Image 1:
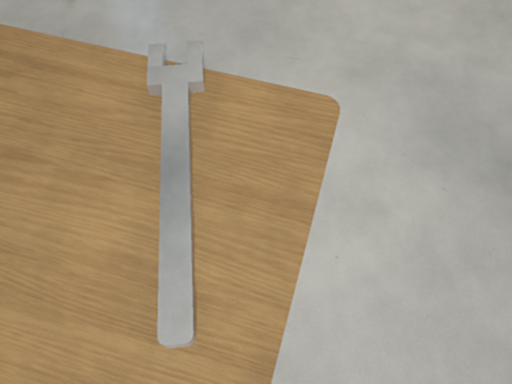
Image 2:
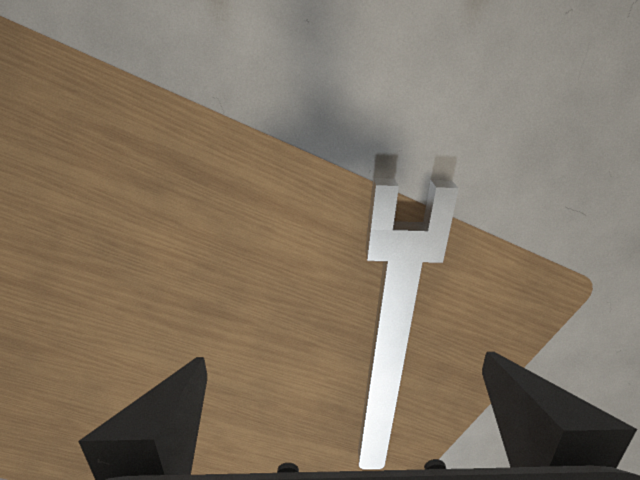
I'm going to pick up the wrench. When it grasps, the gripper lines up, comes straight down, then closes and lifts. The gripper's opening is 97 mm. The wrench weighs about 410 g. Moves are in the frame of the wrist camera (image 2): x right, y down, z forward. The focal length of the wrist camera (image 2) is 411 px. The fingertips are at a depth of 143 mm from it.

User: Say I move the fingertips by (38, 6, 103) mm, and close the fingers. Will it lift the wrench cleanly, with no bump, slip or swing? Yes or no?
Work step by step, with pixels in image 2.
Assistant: Open fingertips: (316, 322) and (477, 320)
Their height above the table: 6 mm
Way in: clear.
The fingers overlap it by 5 mm from their tips.
Width at the pads: 19 mm
Once gripped, the pads press on it head-on.
Weight: about 410 g
Center of mass: (390, 338), 13 mm horizontally from the middle of where it's gripped
The pads can hold that.
Answer: Yes
